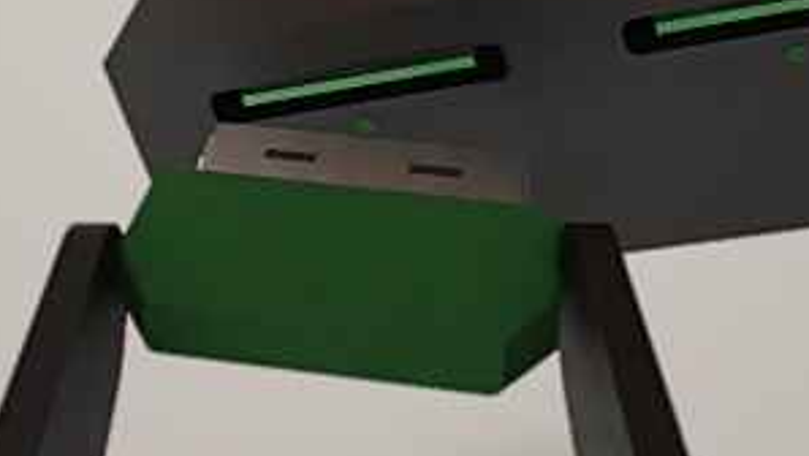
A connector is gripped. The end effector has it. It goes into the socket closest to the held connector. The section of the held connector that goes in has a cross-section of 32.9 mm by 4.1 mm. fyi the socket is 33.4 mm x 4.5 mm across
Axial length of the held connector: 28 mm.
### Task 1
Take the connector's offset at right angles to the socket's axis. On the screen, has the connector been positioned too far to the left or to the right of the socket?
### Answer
It has been positioned too far to the right.
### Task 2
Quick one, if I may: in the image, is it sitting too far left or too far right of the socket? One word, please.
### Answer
right
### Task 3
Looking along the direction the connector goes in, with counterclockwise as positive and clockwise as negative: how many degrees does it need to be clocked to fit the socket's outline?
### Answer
16°
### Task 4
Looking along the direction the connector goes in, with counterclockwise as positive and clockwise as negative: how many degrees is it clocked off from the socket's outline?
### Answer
-16°
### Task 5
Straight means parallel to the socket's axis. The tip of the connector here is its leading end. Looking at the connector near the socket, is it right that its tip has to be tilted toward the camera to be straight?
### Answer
Yes
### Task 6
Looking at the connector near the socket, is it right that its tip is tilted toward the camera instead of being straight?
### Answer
No
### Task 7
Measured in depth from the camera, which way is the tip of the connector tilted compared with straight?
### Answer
Away from the camera
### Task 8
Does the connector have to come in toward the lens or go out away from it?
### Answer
in
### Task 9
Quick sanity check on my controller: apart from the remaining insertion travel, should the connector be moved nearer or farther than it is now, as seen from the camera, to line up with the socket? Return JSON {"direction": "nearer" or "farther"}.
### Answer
{"direction": "nearer"}
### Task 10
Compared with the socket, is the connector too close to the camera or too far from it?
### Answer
Too far
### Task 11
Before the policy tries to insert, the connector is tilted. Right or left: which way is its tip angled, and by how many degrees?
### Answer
Right, 3 degrees
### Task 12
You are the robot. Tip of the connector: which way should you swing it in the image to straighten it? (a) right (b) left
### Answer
b
